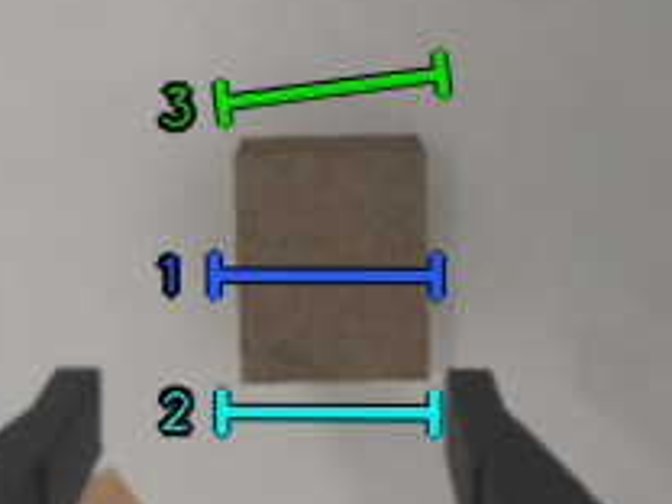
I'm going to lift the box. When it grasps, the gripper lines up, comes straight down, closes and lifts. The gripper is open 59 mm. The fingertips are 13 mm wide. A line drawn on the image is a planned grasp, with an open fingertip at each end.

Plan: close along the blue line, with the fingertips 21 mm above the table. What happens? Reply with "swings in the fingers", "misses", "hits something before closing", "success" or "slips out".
success
